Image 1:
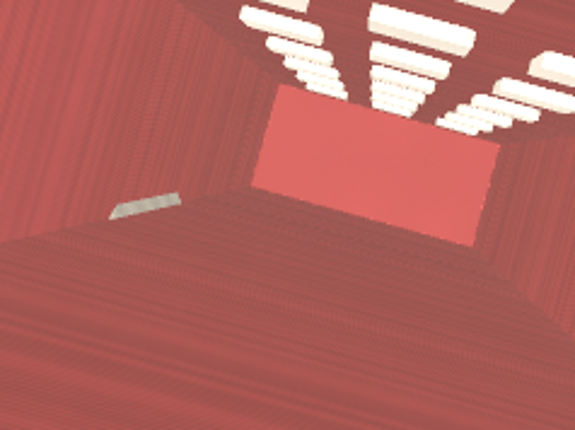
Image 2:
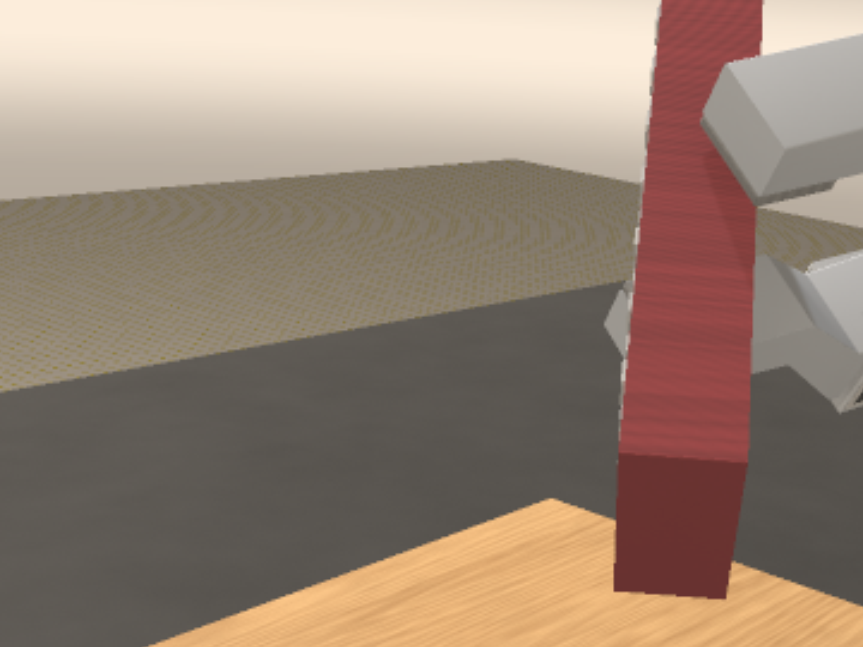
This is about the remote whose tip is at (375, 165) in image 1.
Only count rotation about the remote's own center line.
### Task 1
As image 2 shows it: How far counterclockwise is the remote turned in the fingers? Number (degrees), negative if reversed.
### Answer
15.5

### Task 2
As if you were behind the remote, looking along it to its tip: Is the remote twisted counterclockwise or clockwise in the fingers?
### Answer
Clockwise

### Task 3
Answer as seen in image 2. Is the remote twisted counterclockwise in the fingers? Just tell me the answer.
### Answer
Yes

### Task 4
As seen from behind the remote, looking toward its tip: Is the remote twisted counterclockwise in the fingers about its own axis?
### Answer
No
